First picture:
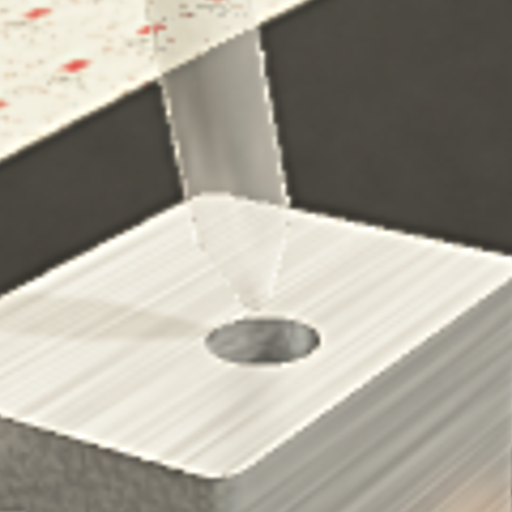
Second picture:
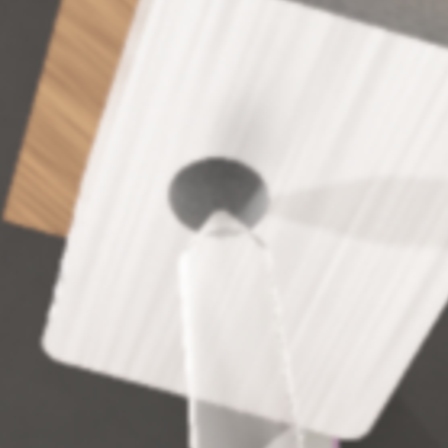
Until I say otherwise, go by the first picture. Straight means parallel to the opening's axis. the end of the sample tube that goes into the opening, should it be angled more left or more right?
left
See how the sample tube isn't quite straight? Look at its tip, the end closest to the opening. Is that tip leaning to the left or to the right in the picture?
Right
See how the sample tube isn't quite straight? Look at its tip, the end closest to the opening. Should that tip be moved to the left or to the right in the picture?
Left
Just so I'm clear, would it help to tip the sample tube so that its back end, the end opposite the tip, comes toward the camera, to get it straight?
No
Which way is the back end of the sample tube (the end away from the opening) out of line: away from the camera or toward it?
Toward it
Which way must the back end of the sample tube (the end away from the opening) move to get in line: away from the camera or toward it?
Away from the camera
